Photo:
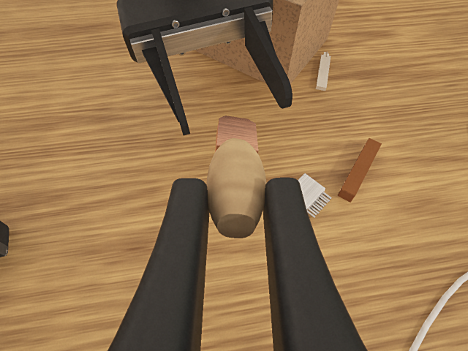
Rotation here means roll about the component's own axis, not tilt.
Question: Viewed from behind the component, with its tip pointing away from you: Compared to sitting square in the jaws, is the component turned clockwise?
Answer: yes

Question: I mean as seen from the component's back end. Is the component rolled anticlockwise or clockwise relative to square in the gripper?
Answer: clockwise
